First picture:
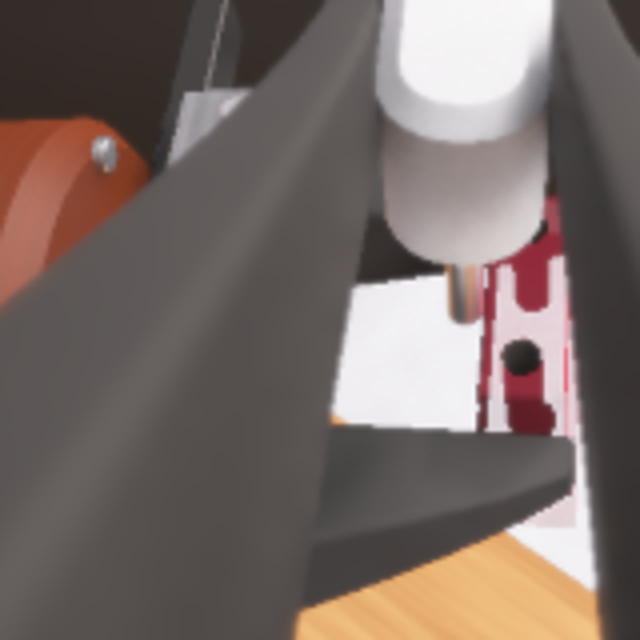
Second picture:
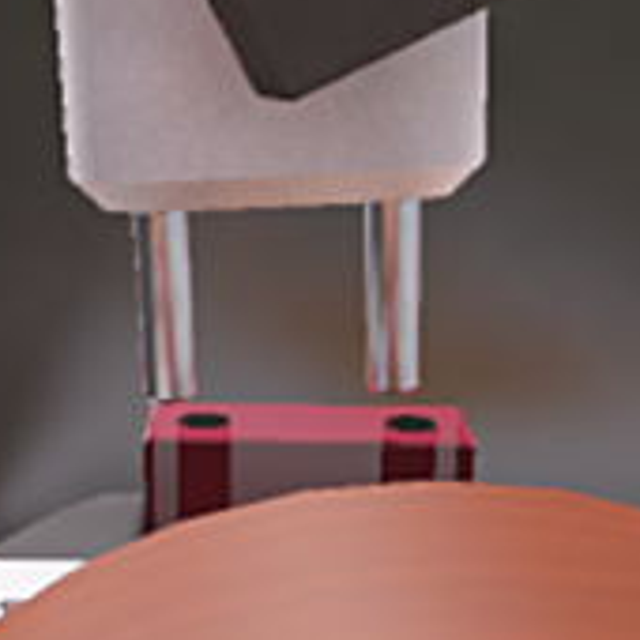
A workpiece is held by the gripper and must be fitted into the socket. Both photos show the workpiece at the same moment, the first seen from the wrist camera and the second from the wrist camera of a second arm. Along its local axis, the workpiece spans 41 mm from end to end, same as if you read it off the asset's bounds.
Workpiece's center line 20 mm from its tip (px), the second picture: (274, 154)
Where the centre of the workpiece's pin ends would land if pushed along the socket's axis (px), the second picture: (279, 449)
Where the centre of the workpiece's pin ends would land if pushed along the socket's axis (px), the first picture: (470, 271)
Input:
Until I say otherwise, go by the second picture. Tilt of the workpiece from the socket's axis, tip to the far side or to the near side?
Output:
Near side
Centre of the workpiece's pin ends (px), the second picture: (280, 394)
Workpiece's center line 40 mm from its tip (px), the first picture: (466, 8)
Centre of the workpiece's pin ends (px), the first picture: (467, 248)
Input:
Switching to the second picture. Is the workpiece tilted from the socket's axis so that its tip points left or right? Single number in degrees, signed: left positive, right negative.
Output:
-3
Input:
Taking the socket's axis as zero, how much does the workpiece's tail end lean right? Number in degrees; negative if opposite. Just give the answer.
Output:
-3
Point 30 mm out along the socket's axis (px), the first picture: (516, 136)
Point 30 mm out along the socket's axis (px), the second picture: (316, 83)
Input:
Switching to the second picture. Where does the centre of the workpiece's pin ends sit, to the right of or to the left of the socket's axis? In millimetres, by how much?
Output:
Left, 2.3 mm
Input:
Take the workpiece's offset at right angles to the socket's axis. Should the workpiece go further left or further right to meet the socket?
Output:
right
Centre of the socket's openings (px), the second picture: (306, 422)
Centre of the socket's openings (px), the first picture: (525, 289)
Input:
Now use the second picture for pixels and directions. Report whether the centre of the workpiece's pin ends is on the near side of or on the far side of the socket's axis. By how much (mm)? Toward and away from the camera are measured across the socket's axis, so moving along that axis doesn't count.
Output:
Near side, 7.2 mm
